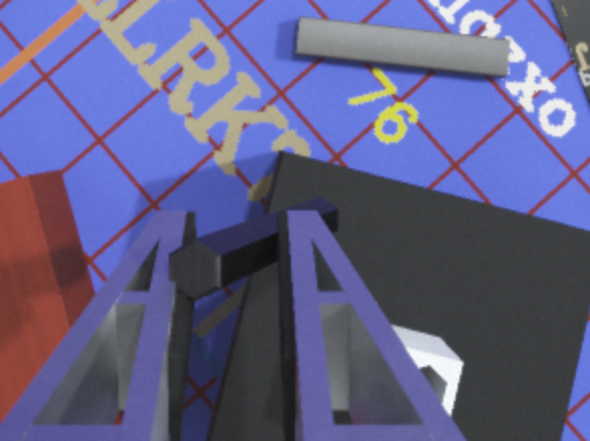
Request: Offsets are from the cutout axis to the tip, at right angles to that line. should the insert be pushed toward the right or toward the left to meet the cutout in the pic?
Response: toward the right
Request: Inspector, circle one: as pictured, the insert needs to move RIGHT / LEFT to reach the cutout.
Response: Right
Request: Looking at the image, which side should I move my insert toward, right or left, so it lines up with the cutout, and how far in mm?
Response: Right, 17 mm
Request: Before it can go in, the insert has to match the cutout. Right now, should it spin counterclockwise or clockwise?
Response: clockwise
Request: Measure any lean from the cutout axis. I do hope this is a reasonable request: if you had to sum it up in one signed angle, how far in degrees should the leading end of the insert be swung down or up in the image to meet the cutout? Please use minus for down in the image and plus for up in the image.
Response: -2°
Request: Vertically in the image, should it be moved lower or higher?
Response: Lower
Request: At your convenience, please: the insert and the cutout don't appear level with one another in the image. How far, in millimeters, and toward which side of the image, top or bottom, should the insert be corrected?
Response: Toward the bottom, 28 mm
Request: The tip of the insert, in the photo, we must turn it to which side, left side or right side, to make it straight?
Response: left
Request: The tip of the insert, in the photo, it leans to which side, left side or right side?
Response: right
